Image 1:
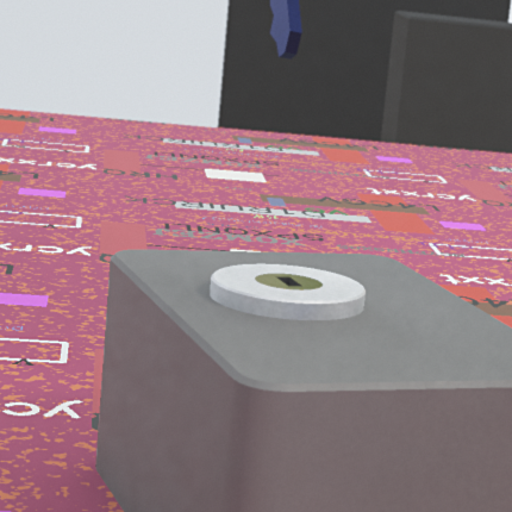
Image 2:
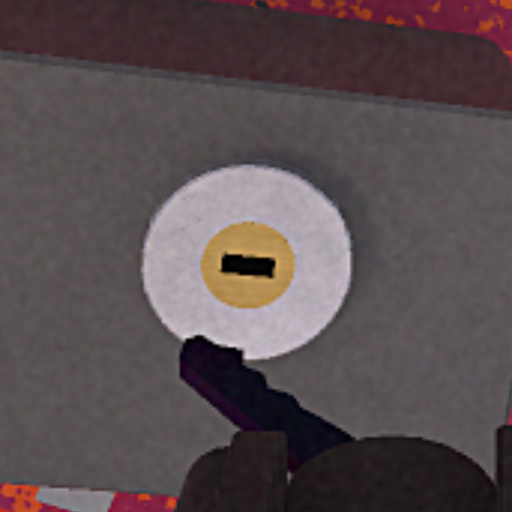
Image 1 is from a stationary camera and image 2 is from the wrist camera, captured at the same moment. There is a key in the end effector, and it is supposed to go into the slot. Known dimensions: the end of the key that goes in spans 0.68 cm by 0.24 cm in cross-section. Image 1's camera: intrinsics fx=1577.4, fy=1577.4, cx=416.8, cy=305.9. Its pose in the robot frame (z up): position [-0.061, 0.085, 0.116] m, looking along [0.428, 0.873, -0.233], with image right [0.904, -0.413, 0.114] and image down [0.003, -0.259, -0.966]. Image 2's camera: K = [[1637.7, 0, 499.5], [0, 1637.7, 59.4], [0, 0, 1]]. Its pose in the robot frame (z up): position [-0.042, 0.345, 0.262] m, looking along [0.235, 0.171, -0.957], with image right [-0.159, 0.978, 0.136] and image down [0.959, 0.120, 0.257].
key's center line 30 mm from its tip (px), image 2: (348, 475)
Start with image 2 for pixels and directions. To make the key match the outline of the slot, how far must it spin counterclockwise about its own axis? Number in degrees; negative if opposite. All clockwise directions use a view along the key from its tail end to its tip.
-9
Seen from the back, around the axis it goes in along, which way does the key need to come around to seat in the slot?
Clockwise
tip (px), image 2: (192, 346)
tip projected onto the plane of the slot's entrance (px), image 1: (265, 290)
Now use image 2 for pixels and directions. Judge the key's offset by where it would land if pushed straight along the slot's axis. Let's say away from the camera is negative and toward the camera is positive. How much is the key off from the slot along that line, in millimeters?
+7 mm
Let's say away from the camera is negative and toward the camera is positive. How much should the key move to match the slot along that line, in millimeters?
-7 mm
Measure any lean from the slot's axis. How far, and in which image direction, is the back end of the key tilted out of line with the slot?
33° to the right
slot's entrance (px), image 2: (248, 265)
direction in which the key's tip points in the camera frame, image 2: [-0.64, -0.30, 0.71]
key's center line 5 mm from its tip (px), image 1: (285, 29)
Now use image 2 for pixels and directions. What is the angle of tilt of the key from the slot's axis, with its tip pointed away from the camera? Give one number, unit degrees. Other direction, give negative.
-3
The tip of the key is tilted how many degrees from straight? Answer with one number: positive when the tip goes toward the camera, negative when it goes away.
+3°
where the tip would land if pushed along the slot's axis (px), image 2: (206, 213)
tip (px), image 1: (287, 55)
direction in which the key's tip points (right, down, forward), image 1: [0.11, 0.95, -0.29]
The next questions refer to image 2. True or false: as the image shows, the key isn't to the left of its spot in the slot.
False
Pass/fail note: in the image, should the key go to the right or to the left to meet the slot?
To the right
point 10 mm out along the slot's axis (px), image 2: (247, 294)
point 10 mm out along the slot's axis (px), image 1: (294, 229)
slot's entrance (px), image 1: (289, 281)
